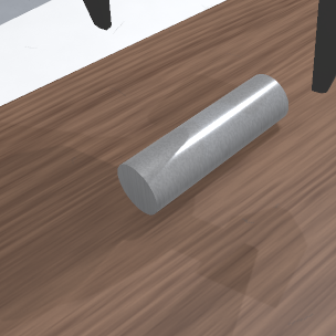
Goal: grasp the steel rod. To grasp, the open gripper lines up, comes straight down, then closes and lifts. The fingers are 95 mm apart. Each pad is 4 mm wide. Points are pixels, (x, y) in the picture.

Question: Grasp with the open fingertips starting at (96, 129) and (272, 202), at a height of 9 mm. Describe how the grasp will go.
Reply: It's held firmly, and lifts cleanly.
